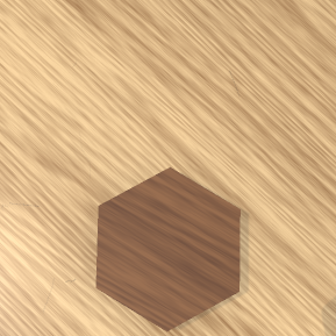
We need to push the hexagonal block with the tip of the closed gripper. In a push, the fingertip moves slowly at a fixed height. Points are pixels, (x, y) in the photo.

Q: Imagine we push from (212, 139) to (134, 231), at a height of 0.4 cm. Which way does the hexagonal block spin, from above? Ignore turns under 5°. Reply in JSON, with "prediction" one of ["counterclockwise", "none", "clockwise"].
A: {"prediction": "counterclockwise"}
